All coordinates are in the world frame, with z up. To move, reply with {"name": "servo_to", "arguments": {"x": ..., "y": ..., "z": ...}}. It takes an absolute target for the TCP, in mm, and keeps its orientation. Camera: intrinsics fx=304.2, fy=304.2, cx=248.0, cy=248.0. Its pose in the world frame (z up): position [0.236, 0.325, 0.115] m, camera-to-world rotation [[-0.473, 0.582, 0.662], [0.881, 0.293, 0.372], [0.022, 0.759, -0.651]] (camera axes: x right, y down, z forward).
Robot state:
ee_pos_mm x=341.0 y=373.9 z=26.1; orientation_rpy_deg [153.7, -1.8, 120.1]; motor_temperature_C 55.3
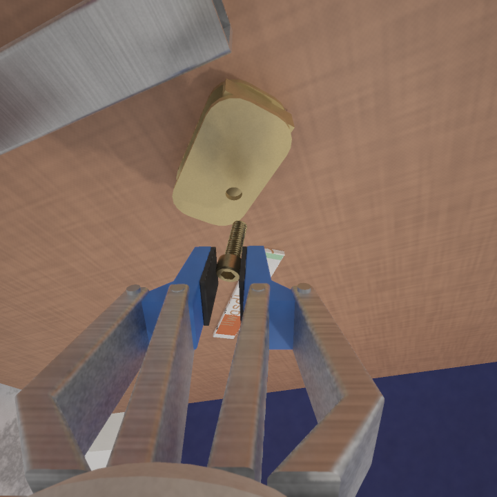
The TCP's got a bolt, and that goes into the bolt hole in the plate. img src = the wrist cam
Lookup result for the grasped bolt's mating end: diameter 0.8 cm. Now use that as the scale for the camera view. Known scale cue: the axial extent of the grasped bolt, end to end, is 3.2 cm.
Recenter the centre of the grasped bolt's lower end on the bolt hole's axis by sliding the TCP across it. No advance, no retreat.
{"name": "servo_to", "arguments": {"x": 337.5, "y": 368.5, "z": 26.1}}
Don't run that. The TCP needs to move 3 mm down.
{"name": "servo_to", "arguments": {"x": 341.0, "y": 373.9, "z": 23.1}}
